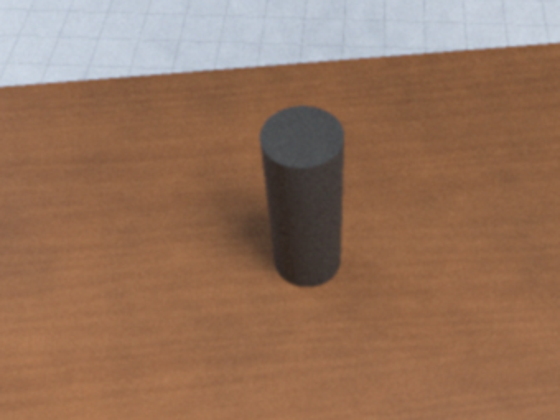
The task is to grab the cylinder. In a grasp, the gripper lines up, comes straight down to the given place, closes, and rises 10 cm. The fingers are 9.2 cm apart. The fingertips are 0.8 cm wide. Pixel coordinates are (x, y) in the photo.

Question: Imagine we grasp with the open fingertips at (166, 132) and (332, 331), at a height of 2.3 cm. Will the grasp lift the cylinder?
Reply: No.
